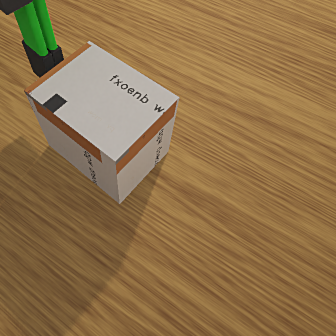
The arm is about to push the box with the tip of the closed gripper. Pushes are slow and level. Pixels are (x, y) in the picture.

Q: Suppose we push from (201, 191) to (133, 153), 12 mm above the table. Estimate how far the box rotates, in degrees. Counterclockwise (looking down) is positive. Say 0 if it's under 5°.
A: 0
